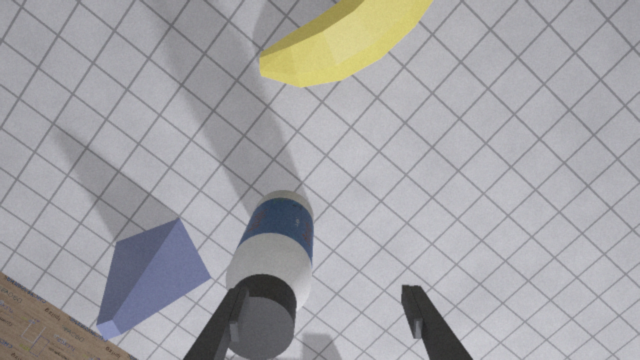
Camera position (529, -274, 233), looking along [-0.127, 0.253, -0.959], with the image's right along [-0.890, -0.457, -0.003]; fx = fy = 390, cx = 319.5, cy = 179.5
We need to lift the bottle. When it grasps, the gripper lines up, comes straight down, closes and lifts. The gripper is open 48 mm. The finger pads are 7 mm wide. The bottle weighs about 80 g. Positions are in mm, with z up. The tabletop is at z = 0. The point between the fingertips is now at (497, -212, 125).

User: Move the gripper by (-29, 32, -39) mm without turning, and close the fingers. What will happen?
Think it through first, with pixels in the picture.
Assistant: Open fingertips: (295, 328) and (403, 326)
Their height above the table: 86 mm
Way in: clear.
Between the pads: nothing. They close 6 mm to the side of it.
Answer: The fingers miss it, and close on air.

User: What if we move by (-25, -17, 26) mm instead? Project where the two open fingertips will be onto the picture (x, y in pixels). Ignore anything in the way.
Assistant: (349, 338) and (541, 336)

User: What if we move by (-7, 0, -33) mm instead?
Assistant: (280, 255) and (400, 253)
